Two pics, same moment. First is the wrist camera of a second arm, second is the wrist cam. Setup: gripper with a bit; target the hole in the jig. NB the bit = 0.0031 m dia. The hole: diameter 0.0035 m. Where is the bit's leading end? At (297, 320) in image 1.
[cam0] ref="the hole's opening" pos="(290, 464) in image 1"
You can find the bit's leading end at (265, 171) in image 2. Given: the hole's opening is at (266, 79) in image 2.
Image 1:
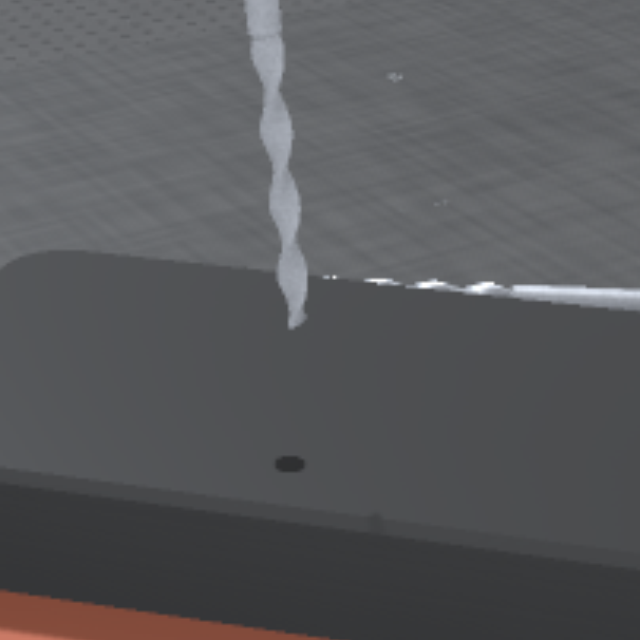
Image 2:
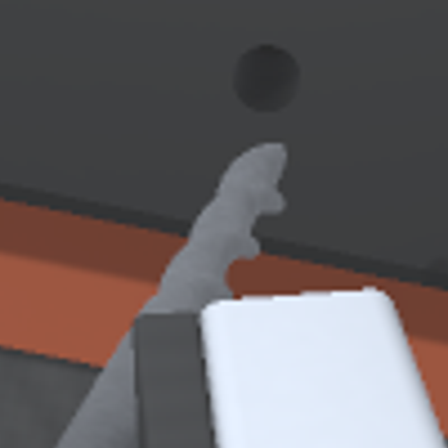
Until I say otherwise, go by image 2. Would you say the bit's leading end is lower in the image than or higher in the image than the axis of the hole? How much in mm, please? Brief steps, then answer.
Leading end at (265, 171), hole at (266, 79)
Gap along the axis ≈ 17.5 mm
Pushed straight in, it lands at (273, 88)
Its miss has a component of 9.3 px down in the image
Scale that way ≈ 19.45 px/mm
Offset = 9.3 / 19.45 = 0.5 mm
So: 0.5 mm lower

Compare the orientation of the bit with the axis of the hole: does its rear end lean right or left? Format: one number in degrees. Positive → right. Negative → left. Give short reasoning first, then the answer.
Leading end at (265, 171)
30 mm back along its center line: (157, 357)
If it were straight, that would be at (248, 351)
The difference has a component of 91.2 px left
At about 25.22 px/mm, that's 91.2 / 25.22 = 3.6 mm
Its rear end leans asin(3.6 / 30) = 7° that way, so its leading end points right
So: -7

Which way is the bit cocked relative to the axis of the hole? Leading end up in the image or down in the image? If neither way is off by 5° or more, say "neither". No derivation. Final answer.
neither
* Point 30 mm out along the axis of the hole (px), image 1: (296, 205)
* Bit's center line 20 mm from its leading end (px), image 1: (276, 136)
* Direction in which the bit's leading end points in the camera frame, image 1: [0.12, 0.82, 0.57]
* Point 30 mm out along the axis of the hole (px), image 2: (250, 228)
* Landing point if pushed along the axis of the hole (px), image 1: (293, 466)
